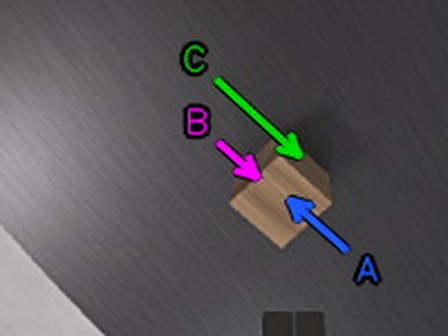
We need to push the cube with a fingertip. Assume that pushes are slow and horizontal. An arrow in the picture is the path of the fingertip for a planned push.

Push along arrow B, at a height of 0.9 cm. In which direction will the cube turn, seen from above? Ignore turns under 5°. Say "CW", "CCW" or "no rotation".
CCW
